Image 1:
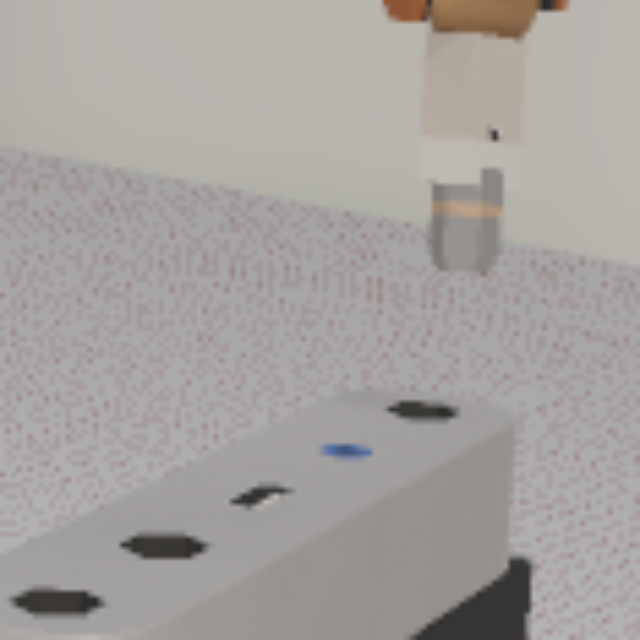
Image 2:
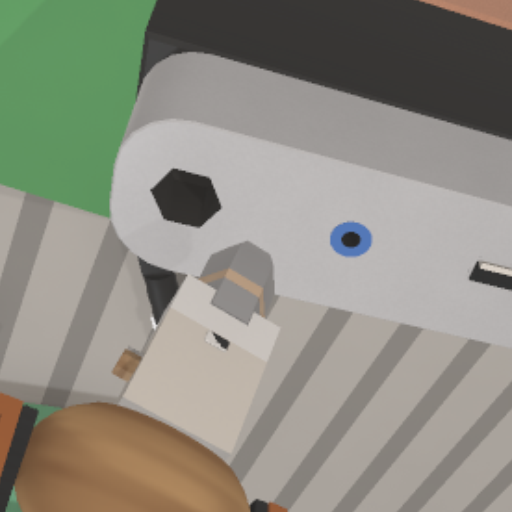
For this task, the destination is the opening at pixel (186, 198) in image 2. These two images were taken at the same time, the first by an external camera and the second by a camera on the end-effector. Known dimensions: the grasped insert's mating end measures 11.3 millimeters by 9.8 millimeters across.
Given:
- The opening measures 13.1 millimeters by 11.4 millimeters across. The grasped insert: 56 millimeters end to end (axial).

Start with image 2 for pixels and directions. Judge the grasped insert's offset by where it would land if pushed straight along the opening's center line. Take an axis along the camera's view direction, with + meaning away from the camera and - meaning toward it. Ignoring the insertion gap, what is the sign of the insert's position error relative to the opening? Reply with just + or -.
-
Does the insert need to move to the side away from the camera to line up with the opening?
Yes
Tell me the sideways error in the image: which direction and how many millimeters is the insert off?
Right, 12.0 mm
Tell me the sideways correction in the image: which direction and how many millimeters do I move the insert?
Left, 12.0 mm
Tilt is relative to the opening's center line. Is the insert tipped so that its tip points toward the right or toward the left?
Its tip points toward the right.
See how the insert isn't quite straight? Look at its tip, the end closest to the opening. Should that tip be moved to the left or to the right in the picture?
Left
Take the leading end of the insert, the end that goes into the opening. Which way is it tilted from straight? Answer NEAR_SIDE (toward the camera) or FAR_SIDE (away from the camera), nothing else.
NEAR_SIDE
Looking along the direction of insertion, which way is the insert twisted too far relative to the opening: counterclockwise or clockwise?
clockwise
